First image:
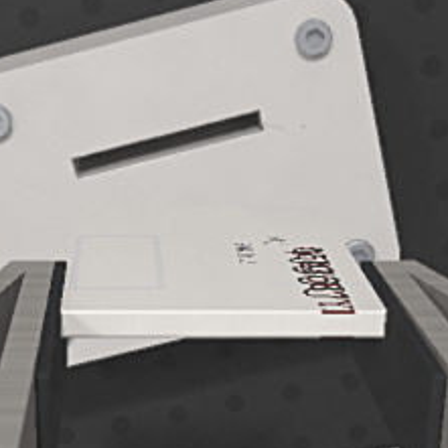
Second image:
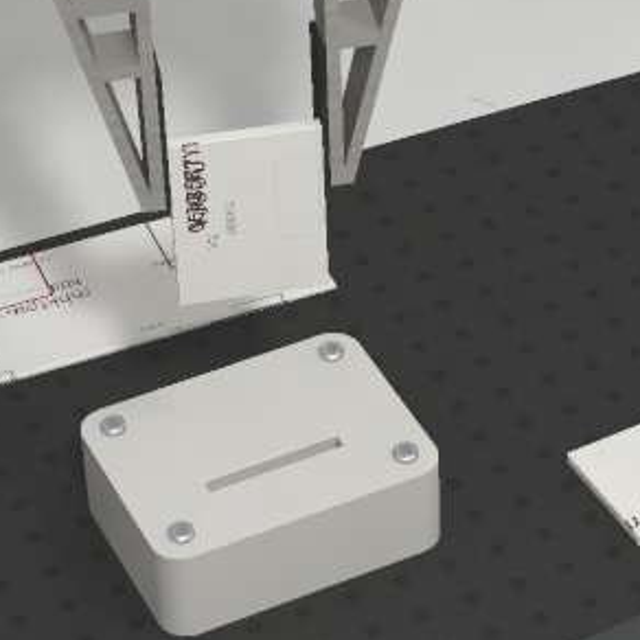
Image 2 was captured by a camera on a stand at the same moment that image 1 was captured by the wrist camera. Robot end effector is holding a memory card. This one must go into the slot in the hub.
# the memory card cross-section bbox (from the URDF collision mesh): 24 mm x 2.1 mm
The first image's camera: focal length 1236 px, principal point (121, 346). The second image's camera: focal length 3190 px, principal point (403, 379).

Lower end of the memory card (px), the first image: (198, 217)
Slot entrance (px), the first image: (167, 145)
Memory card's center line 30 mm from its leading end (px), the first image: (221, 316)
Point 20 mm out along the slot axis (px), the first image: (173, 180)
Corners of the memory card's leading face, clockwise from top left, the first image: (75, 206), (321, 206), (320, 227), (75, 227)
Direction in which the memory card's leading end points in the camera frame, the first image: [0.00, -0.35, 0.94]
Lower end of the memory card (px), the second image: (253, 291)
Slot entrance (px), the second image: (273, 462)
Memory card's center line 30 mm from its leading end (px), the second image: (244, 142)
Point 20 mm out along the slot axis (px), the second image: (268, 374)
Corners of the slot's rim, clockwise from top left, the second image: (203, 481), (336, 435), (343, 444), (210, 491)
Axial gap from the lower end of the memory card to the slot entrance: 38.6 mm
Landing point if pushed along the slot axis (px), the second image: (264, 466)
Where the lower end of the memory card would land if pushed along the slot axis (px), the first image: (180, 141)
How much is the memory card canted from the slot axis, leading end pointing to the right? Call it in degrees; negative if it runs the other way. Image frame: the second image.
0
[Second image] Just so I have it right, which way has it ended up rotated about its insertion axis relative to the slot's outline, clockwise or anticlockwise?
Clockwise
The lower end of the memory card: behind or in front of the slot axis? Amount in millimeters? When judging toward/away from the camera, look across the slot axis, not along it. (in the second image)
In front, 0.7 mm
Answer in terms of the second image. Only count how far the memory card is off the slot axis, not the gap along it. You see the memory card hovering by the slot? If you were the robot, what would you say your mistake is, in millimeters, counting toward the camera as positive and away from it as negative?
+0.7 mm
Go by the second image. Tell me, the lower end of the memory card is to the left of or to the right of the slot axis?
Left
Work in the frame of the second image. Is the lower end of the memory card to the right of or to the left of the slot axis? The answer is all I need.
Left
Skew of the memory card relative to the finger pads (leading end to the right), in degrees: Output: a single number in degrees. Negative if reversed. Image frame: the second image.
0
